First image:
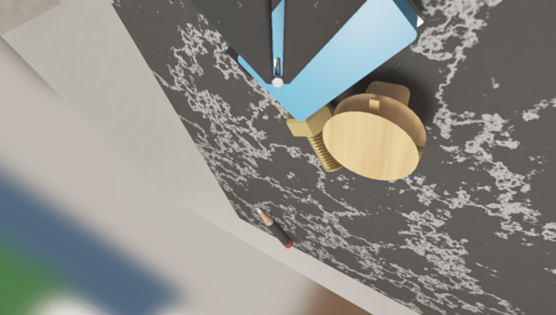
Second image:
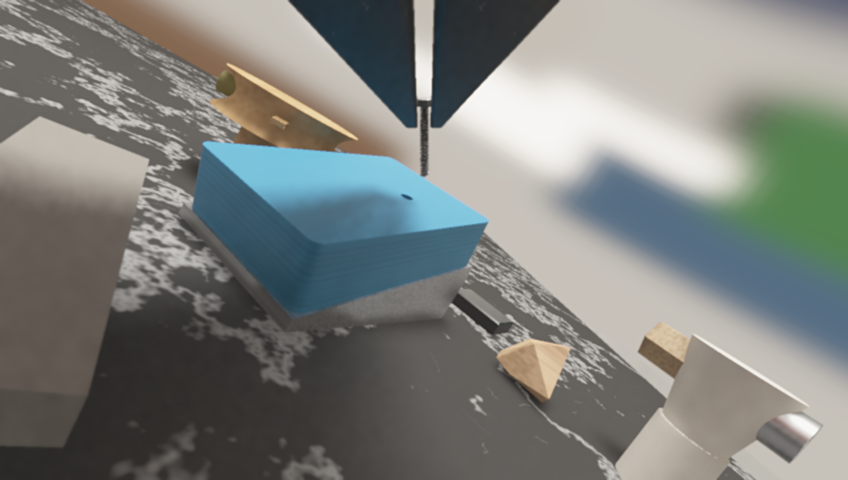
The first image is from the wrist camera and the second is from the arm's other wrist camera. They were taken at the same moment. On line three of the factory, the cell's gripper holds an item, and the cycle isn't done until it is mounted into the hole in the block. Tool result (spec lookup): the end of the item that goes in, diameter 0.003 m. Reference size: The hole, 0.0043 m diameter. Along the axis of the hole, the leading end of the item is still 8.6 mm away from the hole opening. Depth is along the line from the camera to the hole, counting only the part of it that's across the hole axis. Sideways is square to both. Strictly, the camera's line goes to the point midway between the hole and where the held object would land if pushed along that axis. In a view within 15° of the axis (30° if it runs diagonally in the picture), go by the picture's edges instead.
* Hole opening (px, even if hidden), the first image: (288, 54)
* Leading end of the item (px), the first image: (277, 59)
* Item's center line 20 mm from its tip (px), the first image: (277, 78)
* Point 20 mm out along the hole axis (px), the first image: (274, 71)
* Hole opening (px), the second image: (407, 197)
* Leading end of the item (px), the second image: (424, 176)
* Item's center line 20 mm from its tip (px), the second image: (424, 110)
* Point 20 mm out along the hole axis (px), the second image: (430, 138)
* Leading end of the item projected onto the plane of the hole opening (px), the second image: (414, 200)
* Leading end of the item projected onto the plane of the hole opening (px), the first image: (283, 52)

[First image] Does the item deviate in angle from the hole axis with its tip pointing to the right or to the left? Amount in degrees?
Left, 16 degrees

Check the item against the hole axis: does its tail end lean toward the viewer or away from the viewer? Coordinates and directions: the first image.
Toward

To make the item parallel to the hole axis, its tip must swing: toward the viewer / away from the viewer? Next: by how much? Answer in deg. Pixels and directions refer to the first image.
Toward, 14 degrees
